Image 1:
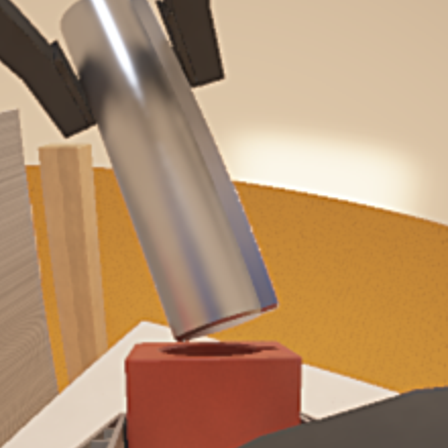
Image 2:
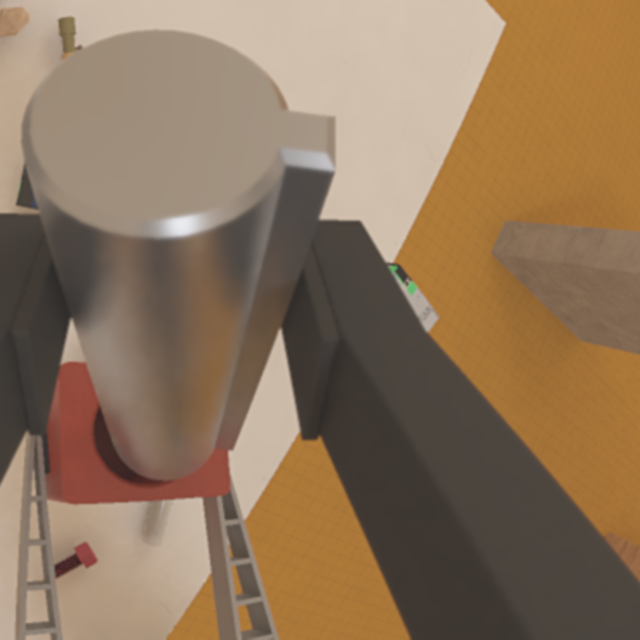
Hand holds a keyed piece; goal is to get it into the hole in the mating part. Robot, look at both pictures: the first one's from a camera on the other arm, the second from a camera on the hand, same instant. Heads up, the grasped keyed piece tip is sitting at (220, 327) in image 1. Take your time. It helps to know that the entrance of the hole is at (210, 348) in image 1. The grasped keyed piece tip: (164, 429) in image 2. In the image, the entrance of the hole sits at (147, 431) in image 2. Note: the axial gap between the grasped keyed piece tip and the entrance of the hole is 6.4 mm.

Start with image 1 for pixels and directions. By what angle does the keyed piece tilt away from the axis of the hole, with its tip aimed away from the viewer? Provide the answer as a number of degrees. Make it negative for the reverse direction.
-10
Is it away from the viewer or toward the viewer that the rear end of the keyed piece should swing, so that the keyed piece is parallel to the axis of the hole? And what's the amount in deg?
Toward, 10°
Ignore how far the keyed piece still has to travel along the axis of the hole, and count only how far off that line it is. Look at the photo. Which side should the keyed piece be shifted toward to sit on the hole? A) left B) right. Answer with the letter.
A
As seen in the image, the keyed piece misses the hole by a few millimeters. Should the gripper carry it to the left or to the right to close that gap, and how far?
To the left, 3.1 mm
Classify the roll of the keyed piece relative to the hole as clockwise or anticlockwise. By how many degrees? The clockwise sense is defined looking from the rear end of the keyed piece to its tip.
Clockwise, 13°
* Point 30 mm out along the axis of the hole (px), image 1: (208, 250)
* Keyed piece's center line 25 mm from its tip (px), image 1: (193, 252)
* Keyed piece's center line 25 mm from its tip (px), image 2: (163, 403)
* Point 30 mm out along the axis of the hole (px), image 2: (182, 421)
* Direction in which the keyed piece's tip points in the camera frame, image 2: [-0.03, 0.53, 0.85]
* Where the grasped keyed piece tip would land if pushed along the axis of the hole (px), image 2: (157, 431)
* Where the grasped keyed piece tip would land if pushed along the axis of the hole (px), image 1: (220, 348)
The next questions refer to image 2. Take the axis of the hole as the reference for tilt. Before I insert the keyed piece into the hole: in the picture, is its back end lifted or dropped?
Lifted
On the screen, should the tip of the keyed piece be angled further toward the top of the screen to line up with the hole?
Yes
